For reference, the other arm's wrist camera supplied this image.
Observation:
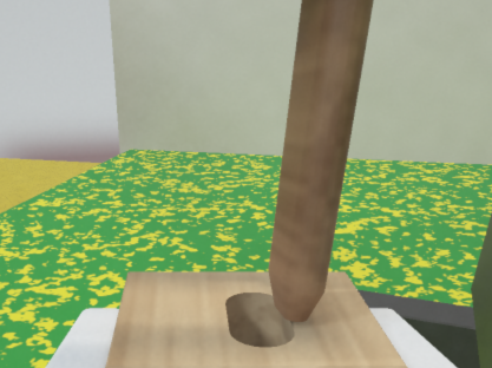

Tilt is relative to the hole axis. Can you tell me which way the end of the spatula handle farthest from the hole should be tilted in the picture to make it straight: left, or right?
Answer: Left

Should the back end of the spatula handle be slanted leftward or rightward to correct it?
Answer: It should be slanted leftward.

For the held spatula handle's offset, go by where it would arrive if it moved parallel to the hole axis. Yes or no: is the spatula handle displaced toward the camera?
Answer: No

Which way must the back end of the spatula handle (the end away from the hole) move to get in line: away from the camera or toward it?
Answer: Toward it

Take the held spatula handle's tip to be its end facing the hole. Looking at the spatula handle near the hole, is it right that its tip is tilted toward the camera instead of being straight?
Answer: Yes

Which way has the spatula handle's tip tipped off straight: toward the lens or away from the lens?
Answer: Toward the lens, by 8.2°.

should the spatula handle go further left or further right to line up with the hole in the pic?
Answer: further left
